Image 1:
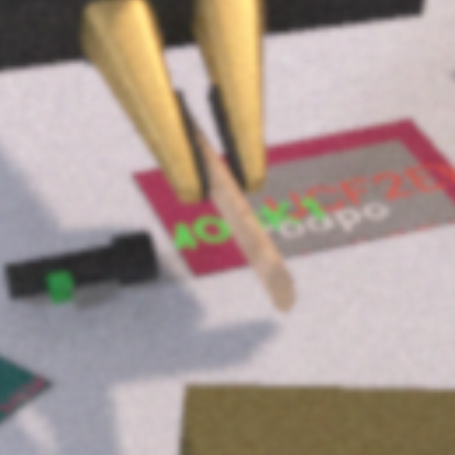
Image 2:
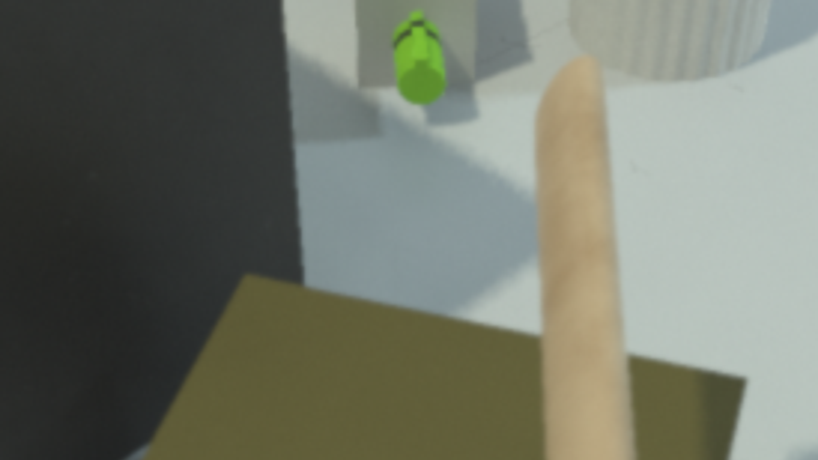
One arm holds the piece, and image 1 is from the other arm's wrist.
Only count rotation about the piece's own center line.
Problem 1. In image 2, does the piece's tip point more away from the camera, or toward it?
Away

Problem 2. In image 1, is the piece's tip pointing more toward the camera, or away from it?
Toward

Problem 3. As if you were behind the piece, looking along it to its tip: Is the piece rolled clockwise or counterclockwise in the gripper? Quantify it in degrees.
Clockwise, 12°

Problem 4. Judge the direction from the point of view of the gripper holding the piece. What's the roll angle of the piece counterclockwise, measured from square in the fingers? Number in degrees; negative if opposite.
-12

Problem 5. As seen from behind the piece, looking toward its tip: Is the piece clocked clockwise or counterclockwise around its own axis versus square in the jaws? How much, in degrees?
Clockwise, 12°

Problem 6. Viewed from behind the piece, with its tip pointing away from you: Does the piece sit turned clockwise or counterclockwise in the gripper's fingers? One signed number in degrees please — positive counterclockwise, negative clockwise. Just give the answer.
-12
